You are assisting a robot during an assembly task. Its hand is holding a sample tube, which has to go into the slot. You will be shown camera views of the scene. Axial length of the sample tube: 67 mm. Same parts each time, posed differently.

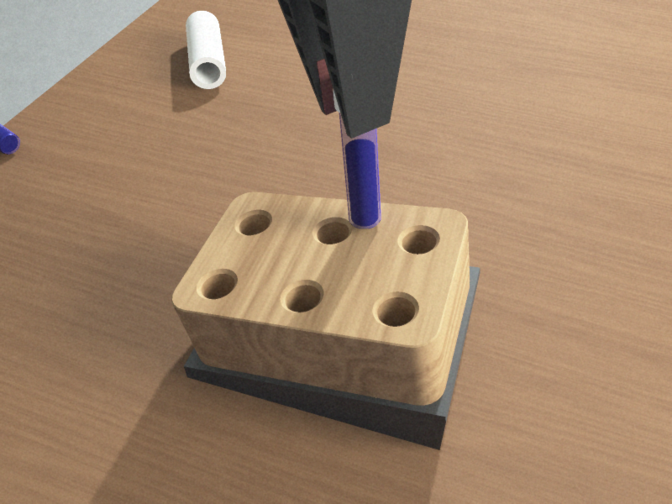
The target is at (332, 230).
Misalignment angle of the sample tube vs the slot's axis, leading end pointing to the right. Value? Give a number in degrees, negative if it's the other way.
-4.7
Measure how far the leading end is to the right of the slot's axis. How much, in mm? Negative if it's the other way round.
14.7
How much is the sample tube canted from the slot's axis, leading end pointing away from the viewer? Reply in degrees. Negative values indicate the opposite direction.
-2.1
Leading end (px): (365, 220)
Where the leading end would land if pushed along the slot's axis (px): (365, 224)
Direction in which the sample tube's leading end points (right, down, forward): [0.08, 0.76, 0.65]

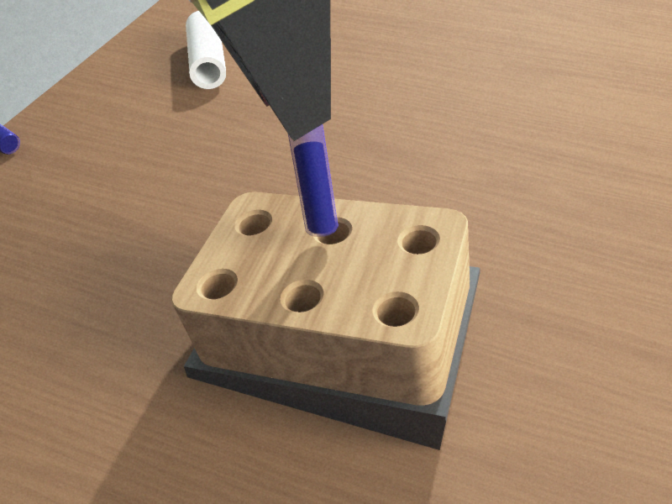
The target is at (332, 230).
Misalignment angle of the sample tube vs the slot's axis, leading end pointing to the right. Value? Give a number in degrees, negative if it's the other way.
-3.4
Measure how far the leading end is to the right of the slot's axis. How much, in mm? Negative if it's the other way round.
-4.2
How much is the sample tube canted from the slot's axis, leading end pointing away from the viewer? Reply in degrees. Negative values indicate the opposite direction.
-12.7
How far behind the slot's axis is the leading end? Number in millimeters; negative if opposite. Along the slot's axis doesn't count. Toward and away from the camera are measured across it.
-5.9
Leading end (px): (322, 229)
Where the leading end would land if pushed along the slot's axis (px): (324, 241)
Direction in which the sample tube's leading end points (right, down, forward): [0.13, 0.86, 0.50]

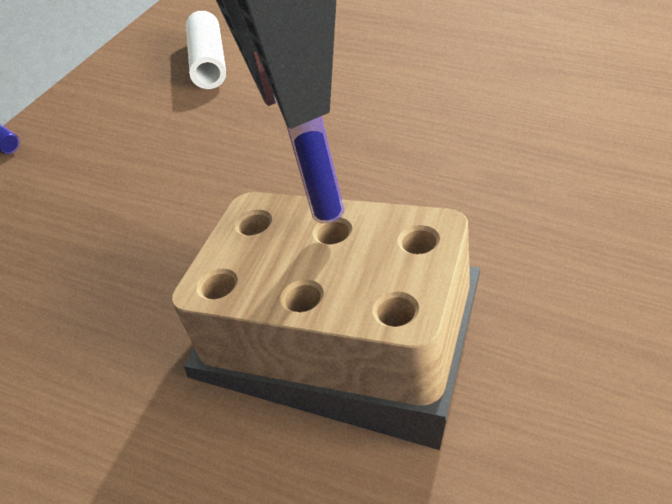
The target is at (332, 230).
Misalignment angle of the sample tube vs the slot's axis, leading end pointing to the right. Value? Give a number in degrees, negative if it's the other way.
1.7
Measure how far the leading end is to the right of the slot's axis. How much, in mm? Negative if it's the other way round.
0.0
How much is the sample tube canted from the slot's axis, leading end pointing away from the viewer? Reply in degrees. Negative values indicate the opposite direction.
-5.4
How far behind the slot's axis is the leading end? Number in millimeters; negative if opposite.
0.0
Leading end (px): (328, 214)
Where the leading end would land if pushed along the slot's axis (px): (332, 230)
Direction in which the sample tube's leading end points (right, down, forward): [0.20, 0.77, 0.60]

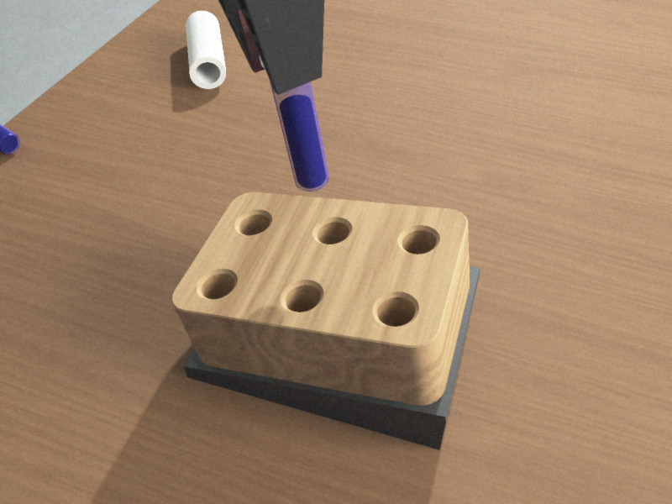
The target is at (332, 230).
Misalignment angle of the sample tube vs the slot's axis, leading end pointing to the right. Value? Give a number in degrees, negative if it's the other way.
-0.6
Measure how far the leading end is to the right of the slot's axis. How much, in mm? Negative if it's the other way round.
-3.5
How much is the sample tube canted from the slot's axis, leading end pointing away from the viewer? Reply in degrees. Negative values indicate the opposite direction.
3.2
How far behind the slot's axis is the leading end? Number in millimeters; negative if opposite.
-1.0
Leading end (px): (312, 181)
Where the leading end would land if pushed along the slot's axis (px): (324, 233)
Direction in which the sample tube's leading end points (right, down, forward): [0.14, 0.68, 0.72]

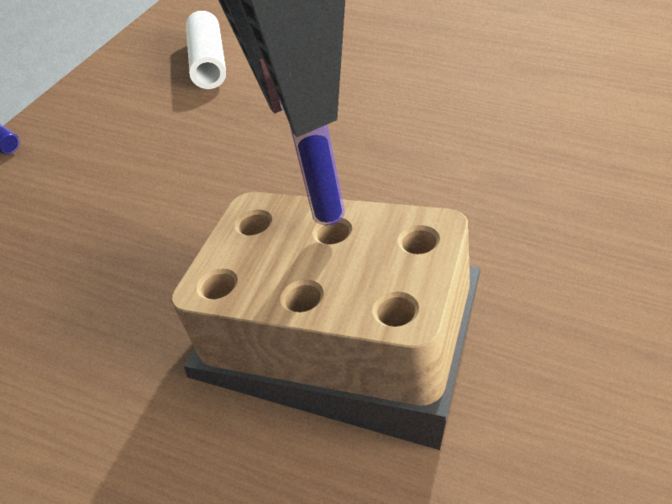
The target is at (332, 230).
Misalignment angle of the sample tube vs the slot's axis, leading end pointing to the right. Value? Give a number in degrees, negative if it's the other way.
0.0
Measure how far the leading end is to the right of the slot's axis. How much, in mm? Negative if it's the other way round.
0.0
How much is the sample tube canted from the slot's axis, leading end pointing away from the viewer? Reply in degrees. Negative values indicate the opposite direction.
0.0
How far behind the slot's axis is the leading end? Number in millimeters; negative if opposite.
0.0
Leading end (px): (328, 215)
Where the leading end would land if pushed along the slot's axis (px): (332, 230)
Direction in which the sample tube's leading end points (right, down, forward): [0.16, 0.72, 0.68]

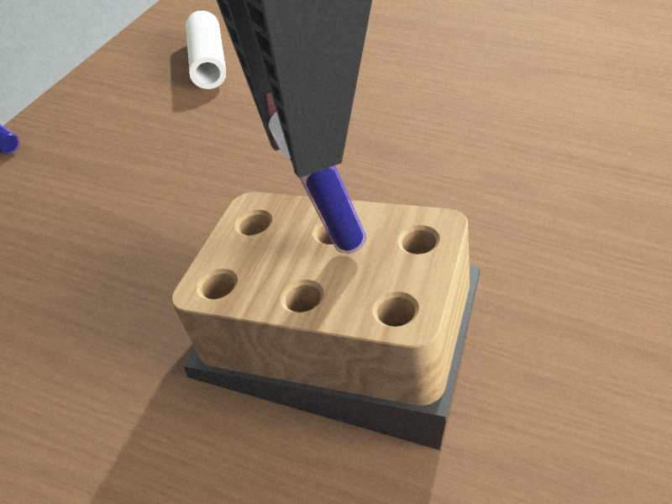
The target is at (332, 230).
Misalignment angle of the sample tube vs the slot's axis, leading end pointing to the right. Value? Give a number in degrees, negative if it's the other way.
9.8
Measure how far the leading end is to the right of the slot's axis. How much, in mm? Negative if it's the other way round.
6.6
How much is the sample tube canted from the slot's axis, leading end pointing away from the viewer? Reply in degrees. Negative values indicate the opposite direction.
4.2
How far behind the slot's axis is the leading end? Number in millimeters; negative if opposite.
-15.1
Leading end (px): (350, 241)
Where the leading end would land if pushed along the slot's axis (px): (352, 250)
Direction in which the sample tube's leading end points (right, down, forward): [0.31, 0.62, 0.72]

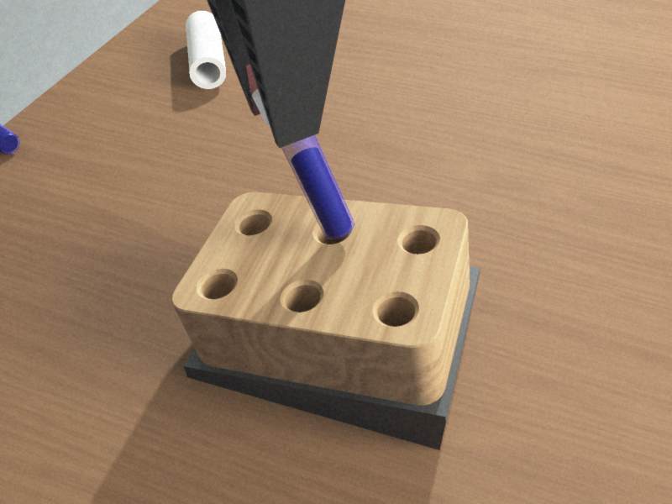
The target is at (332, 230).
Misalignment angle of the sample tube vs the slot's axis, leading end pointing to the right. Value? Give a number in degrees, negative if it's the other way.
11.3
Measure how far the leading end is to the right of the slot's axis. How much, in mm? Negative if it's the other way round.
3.2
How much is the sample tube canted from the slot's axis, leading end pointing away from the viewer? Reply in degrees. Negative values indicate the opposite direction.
-12.1
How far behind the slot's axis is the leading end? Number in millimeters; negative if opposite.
-7.2
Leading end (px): (339, 230)
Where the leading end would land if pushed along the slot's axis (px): (341, 239)
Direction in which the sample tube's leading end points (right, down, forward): [0.37, 0.78, 0.50]

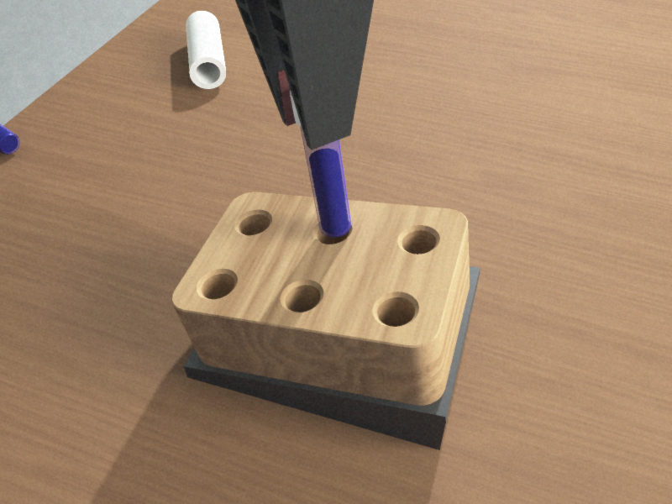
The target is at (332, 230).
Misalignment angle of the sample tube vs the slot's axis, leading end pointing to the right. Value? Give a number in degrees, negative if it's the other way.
-2.2
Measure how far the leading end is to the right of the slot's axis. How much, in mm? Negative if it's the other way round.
1.7
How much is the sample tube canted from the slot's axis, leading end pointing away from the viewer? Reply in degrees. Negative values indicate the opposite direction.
-0.4
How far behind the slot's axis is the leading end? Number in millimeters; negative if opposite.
-0.9
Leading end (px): (335, 227)
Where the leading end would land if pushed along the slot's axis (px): (336, 231)
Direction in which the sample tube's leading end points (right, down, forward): [0.12, 0.73, 0.67]
